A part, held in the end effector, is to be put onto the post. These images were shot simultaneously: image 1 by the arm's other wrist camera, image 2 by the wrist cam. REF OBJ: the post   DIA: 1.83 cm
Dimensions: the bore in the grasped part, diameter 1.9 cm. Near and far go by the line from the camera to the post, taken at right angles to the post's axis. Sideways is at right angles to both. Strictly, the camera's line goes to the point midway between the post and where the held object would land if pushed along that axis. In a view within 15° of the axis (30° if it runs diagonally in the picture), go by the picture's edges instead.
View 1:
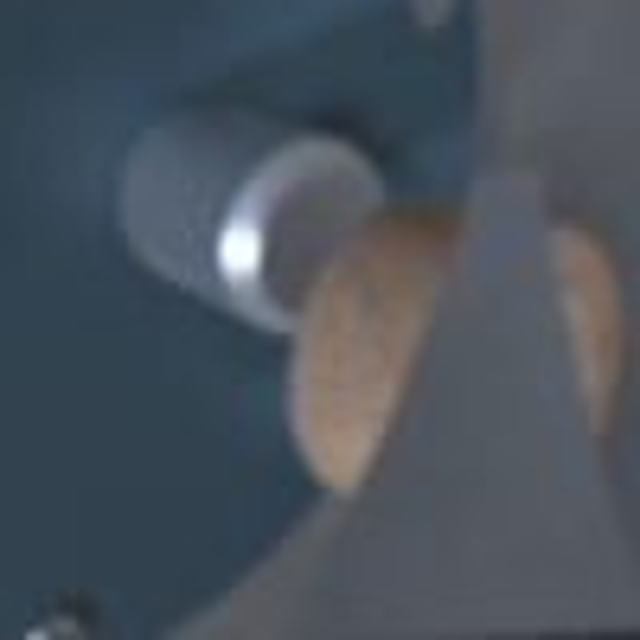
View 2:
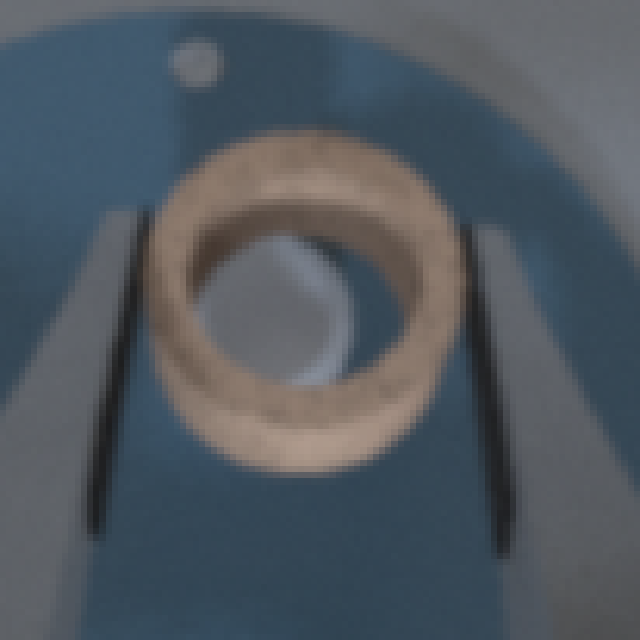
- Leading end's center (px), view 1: (395, 346)
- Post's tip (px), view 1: (320, 242)
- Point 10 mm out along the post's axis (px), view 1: (392, 274)
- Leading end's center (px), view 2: (299, 332)
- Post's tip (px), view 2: (260, 317)
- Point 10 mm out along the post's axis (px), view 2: (261, 295)
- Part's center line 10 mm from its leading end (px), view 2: (303, 291)
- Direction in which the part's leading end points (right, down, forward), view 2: [0.04, 0.52, 0.85]
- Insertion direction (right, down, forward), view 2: [0.05, 0.37, 0.93]
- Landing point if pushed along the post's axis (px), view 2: (294, 361)
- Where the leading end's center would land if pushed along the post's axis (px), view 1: (289, 294)
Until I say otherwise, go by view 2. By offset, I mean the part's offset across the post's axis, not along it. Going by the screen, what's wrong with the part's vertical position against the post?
It's low
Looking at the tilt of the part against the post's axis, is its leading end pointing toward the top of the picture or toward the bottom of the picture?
Down
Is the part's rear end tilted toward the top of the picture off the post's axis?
Yes
